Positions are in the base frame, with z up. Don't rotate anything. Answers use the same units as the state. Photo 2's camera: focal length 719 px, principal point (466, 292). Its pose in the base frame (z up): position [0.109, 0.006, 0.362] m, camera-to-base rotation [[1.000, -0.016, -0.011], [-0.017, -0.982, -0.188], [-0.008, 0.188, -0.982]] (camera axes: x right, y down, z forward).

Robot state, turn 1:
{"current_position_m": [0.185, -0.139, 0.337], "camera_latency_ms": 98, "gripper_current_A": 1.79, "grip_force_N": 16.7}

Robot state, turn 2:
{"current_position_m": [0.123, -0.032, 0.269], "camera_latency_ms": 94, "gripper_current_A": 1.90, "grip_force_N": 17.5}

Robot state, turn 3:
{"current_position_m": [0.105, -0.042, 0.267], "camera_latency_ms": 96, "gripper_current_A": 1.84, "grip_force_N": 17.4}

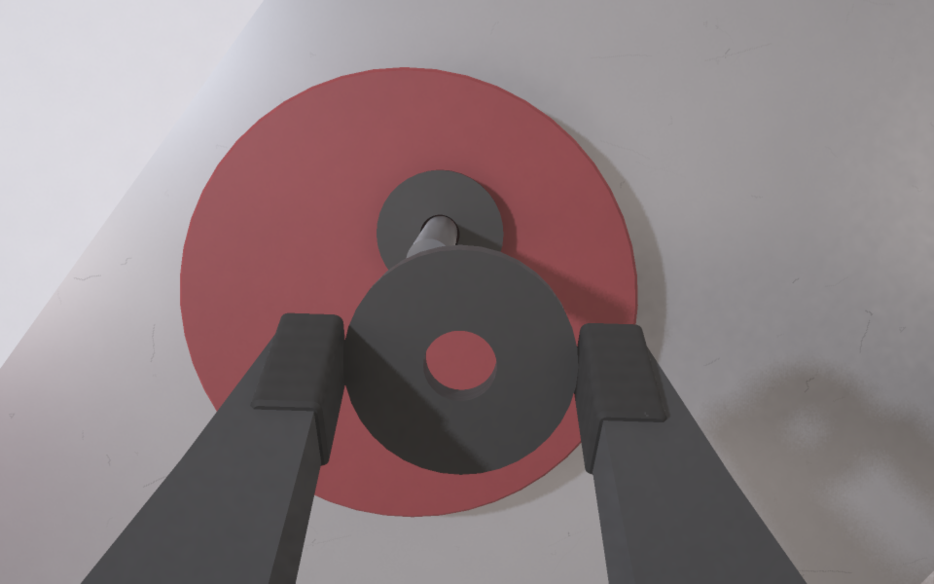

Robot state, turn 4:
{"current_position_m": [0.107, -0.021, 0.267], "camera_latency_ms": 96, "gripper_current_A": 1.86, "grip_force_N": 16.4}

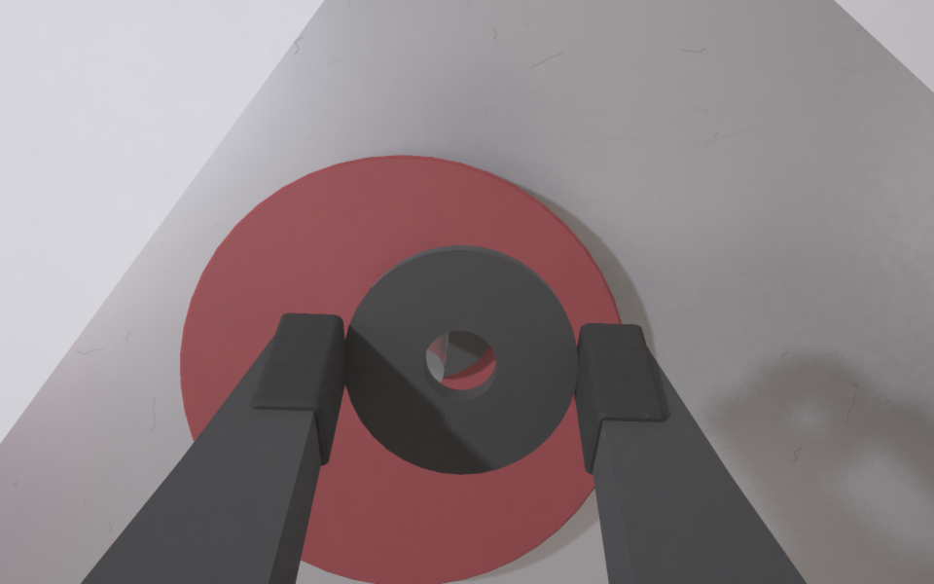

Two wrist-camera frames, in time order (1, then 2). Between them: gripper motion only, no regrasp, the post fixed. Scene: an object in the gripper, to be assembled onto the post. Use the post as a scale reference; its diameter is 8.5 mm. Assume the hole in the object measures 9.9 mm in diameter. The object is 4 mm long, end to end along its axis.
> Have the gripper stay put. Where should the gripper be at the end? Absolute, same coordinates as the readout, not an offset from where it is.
[0.107, -0.021, 0.267]
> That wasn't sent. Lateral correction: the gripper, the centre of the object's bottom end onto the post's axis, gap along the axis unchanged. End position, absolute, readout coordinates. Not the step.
[0.099, -0.034, 0.267]
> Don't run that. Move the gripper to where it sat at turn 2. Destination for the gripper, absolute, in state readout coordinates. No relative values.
[0.123, -0.032, 0.269]
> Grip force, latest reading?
16.4 N
